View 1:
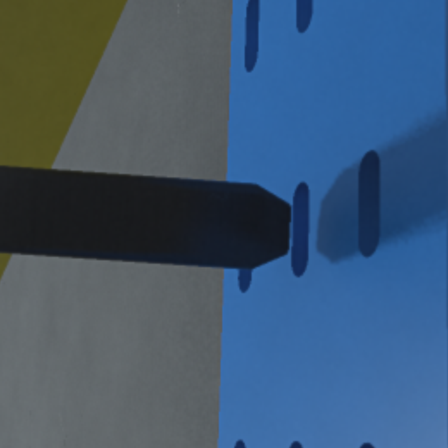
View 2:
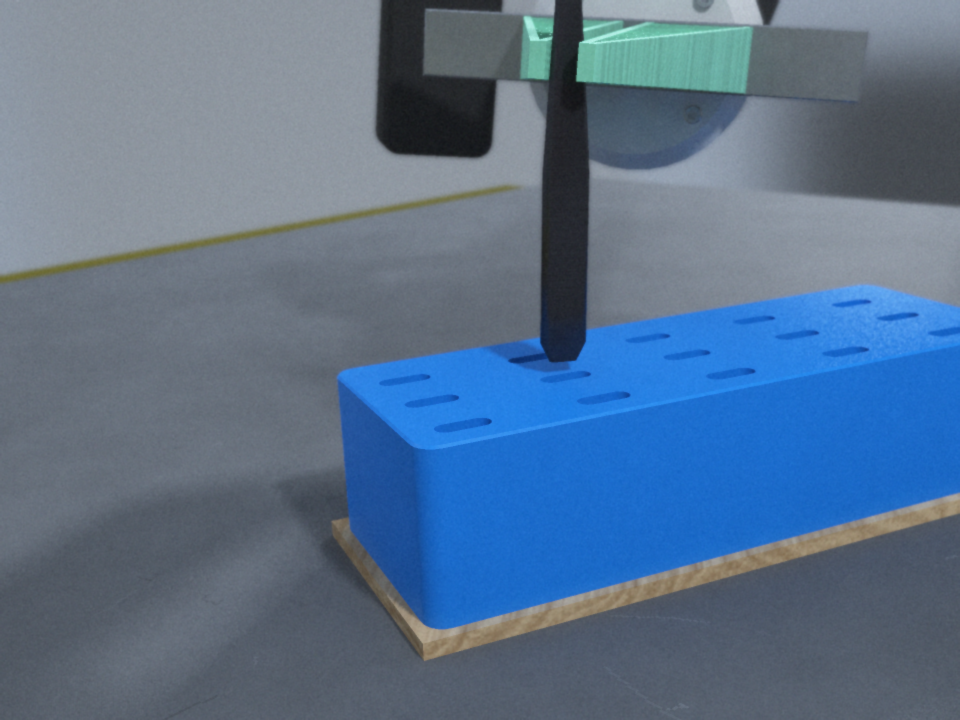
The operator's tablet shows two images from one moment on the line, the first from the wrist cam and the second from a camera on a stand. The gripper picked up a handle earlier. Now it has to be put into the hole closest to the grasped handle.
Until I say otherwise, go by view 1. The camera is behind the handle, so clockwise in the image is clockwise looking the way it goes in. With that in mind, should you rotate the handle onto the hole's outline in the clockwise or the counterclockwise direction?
Rotate it in the counterclockwise direction.

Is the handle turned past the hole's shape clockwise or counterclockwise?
clockwise

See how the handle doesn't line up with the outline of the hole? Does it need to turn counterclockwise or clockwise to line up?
counterclockwise

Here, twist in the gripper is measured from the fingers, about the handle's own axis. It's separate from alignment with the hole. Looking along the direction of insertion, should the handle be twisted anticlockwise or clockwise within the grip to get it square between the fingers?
clockwise

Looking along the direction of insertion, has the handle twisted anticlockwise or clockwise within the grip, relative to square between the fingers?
anticlockwise

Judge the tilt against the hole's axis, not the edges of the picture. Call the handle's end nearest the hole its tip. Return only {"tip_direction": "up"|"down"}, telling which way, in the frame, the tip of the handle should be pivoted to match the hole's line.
{"tip_direction": "down"}

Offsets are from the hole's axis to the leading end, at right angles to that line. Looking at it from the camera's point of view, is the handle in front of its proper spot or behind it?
front
